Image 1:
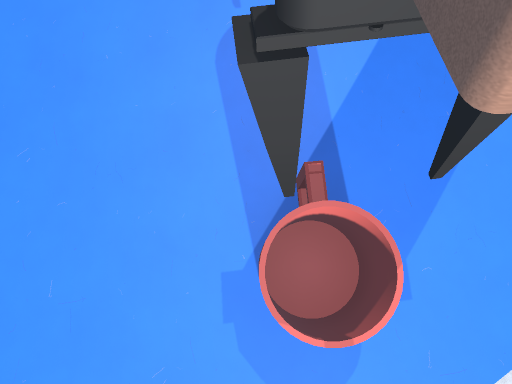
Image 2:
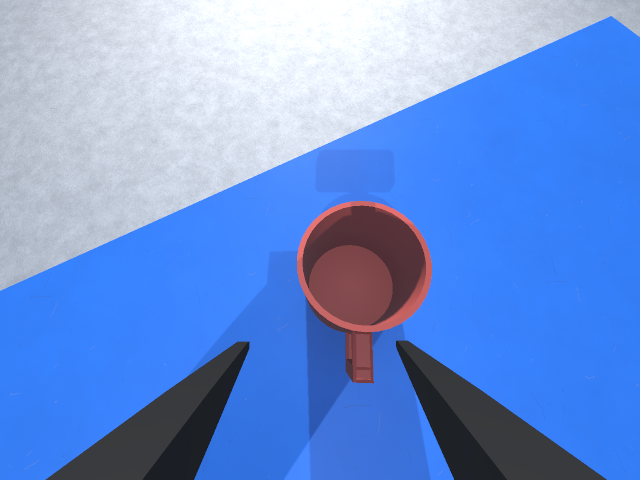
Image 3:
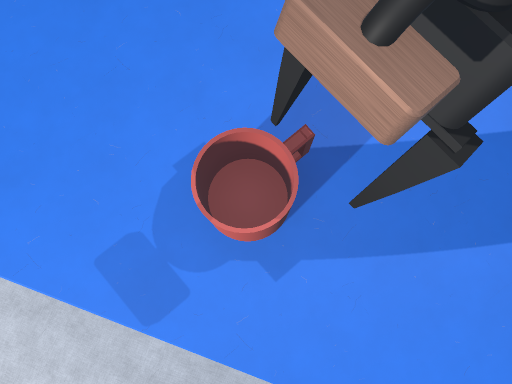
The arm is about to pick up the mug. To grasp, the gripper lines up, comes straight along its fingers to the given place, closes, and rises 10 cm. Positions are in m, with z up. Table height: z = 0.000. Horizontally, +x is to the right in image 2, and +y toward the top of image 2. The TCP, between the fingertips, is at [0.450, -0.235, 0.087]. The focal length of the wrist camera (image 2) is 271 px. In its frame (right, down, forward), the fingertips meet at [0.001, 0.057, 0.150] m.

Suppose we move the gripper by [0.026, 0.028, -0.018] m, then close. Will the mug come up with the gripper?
Yes.

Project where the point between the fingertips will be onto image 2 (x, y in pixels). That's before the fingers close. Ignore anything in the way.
[362, 297]

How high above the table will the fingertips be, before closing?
0.070 m
